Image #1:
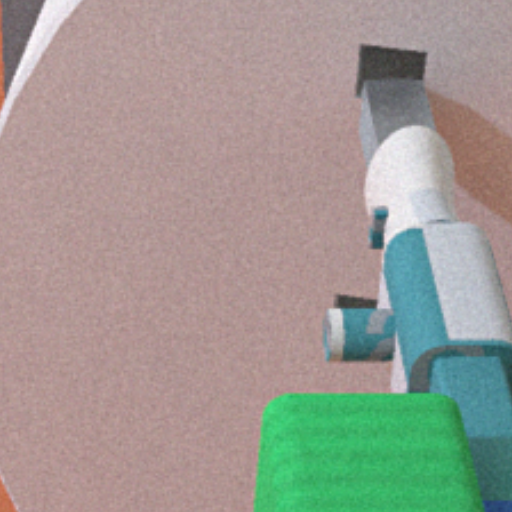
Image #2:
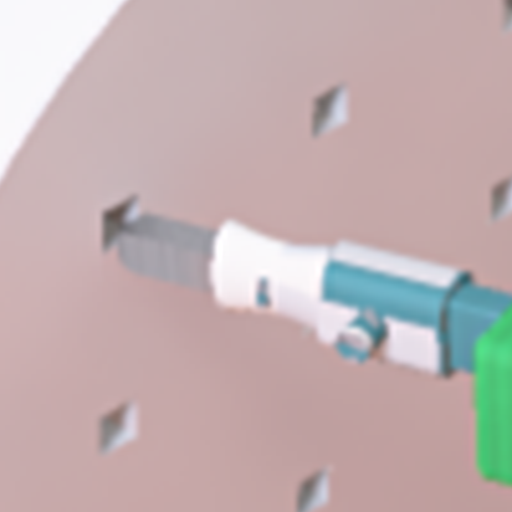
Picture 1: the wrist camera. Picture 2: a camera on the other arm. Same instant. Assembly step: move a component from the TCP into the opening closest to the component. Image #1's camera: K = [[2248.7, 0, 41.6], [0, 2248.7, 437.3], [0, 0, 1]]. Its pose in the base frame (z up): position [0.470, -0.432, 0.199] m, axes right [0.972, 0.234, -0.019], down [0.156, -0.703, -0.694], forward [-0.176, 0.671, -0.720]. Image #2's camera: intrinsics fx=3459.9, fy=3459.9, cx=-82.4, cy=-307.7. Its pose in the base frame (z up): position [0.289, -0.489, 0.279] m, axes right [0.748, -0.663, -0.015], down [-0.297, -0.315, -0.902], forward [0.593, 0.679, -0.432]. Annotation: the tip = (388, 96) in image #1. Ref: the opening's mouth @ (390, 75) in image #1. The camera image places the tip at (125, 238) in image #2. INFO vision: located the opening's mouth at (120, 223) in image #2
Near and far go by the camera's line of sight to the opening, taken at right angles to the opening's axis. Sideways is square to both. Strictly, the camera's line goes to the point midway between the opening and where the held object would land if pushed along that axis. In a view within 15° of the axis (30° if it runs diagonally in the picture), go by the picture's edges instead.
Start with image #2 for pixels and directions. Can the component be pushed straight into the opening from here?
No. Tilt the component's rear end 14° down in the image and 6° towards the camera, pivoting on its tip. Shift the component 0.9 mm up in the image and 0.9 mm towards the camera. Then slide it straight in.
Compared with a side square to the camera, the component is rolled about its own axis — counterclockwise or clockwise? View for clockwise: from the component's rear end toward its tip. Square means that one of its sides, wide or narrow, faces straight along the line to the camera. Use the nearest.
counterclockwise
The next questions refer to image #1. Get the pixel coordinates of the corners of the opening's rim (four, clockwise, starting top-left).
(360, 43), (427, 52), (420, 106), (354, 97)
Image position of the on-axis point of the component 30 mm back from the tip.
(458, 390)
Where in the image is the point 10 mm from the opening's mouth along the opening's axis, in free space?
(369, 173)
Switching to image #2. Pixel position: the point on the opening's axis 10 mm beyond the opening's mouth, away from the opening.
(205, 274)
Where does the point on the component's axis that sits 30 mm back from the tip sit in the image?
(445, 321)
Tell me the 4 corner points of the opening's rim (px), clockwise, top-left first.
(102, 212), (138, 193), (137, 234), (102, 254)
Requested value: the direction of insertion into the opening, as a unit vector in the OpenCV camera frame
[-0.66, -0.31, 0.68]
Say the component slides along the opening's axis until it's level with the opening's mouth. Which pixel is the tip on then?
(120, 235)
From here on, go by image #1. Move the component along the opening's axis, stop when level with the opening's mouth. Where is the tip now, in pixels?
(389, 91)
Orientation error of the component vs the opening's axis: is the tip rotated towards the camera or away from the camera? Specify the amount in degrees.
away, 8°
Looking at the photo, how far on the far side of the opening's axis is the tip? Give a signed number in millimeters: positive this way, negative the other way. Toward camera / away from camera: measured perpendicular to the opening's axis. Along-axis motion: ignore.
1.2
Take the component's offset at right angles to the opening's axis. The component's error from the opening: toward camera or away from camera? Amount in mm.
Away from camera, 1.2 mm.
